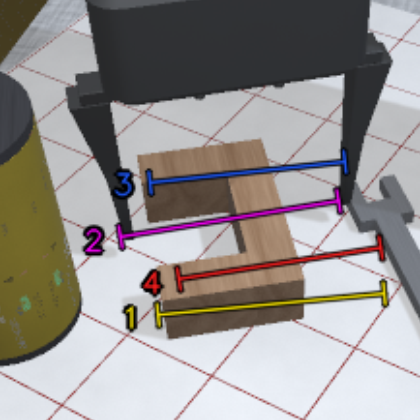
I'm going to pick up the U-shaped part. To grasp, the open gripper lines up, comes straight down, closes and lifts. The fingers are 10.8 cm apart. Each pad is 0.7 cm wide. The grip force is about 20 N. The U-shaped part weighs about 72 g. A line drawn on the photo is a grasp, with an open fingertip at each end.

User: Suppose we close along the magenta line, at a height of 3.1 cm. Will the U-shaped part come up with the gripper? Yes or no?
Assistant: No
